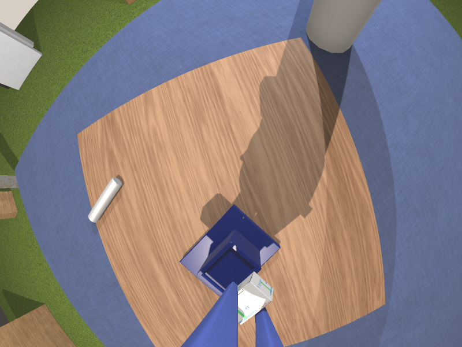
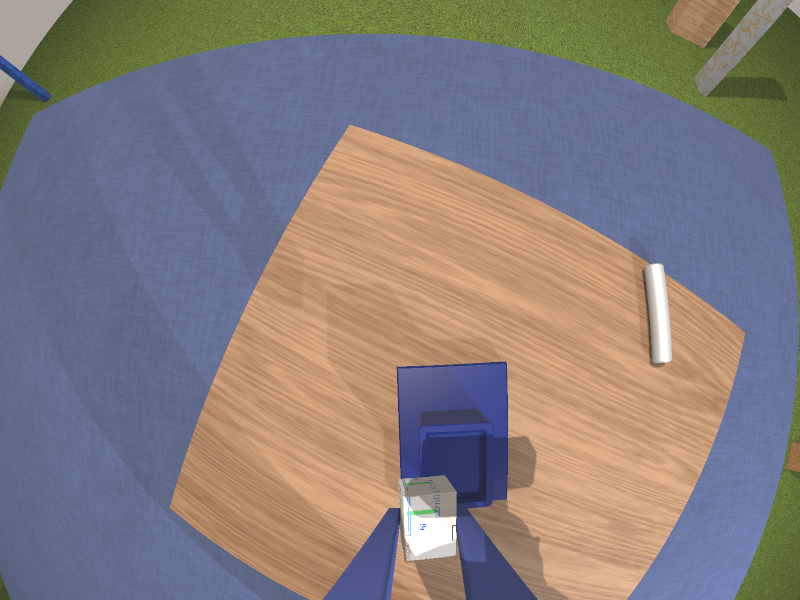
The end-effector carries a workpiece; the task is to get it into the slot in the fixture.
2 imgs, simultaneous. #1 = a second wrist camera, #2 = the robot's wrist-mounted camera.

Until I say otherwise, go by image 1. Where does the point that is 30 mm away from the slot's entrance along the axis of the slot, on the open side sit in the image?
(223, 289)
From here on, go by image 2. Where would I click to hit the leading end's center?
(422, 507)
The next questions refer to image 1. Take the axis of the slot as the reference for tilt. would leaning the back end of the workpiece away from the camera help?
yes
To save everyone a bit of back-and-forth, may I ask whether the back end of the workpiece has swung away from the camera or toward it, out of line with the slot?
Toward
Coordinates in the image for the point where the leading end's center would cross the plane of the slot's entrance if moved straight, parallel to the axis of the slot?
(250, 277)
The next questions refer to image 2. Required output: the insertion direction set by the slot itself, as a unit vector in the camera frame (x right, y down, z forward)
[0.07, 0.14, 0.99]
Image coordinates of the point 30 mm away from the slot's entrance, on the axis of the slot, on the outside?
(463, 490)
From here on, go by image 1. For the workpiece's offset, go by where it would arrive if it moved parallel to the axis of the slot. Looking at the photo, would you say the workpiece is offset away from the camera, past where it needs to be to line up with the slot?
Yes
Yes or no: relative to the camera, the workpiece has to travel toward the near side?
Yes
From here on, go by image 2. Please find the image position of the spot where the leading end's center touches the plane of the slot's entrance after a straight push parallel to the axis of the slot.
(422, 487)
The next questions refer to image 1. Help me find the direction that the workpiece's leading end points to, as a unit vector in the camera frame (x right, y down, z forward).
[0.23, 0.12, 0.97]
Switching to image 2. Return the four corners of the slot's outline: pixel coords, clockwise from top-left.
(429, 435), (483, 432), (483, 498), (430, 502)
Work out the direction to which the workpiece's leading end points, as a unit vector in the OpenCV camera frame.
[-0.09, 0.15, 0.98]
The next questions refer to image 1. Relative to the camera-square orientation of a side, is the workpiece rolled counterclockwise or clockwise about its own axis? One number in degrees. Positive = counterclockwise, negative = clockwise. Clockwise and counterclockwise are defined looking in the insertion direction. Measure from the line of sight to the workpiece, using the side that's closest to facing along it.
-28
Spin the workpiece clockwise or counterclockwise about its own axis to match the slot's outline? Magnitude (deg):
0 degrees
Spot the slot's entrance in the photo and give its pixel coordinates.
(228, 272)
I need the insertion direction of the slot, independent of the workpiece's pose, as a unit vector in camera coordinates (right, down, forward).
[0.11, 0.02, 0.99]
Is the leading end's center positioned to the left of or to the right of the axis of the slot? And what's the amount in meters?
Right, 0.0196 m
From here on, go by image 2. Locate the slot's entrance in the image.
(456, 468)
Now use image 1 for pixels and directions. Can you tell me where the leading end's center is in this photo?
(249, 292)
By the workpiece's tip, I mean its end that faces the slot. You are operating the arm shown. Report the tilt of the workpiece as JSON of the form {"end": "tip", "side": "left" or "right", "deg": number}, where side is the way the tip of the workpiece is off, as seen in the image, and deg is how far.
{"end": "tip", "side": "right", "deg": 8}
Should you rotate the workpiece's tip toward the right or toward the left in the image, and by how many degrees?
Toward the left, 8°
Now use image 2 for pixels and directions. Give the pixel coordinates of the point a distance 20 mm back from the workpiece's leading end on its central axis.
(430, 527)
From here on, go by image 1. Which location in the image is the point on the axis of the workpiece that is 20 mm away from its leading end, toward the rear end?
(245, 304)
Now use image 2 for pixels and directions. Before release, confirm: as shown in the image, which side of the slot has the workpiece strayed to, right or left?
Left
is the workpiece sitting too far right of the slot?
no
